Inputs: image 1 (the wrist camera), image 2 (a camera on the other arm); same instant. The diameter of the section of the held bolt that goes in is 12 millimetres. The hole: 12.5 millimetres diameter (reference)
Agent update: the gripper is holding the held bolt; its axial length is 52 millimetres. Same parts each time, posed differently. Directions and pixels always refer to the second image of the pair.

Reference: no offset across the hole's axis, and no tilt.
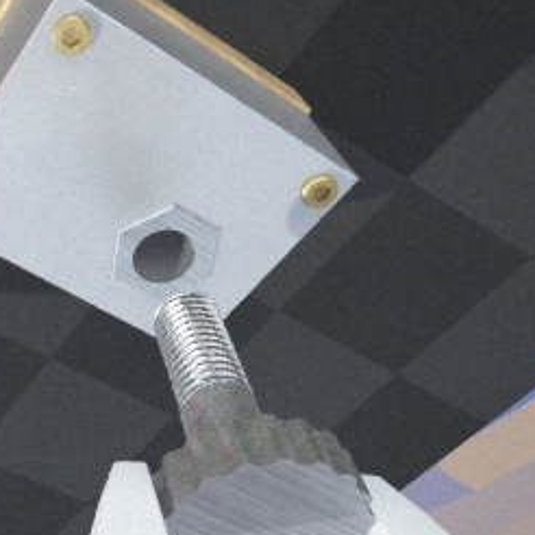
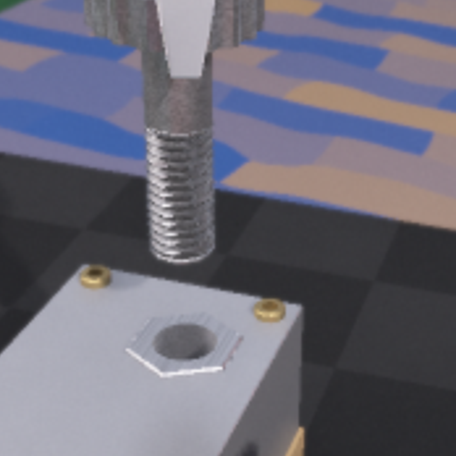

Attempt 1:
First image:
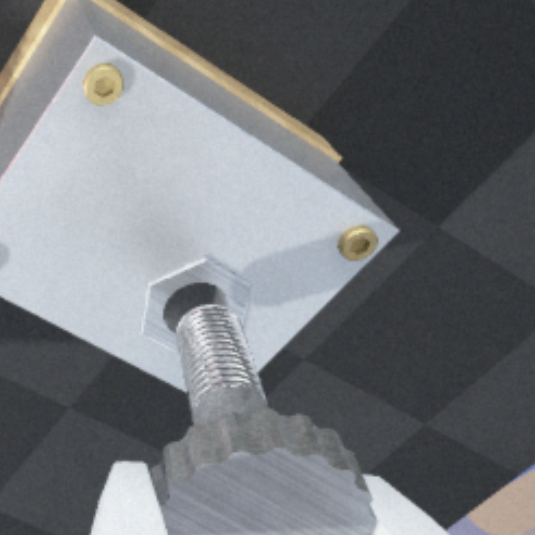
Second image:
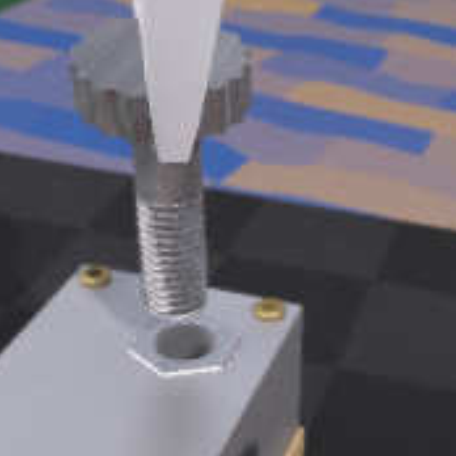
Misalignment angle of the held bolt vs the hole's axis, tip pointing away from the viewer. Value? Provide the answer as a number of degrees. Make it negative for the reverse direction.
6
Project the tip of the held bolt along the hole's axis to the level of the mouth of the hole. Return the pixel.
[177, 342]
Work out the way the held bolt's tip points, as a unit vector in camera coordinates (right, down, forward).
[-0.09, 0.78, 0.62]

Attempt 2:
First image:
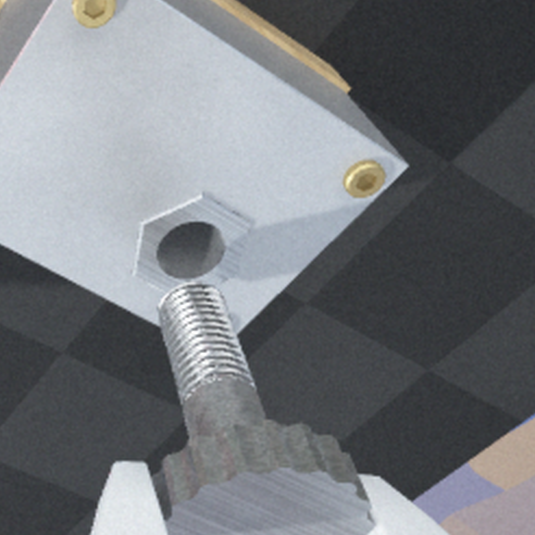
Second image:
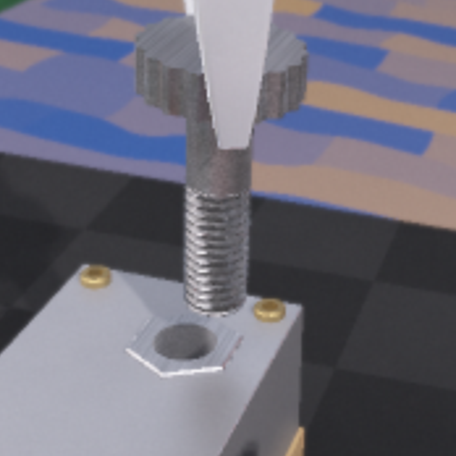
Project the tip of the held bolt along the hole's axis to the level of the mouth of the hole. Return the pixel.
[215, 341]
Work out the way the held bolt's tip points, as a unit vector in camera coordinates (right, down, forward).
[-0.13, 0.84, 0.53]
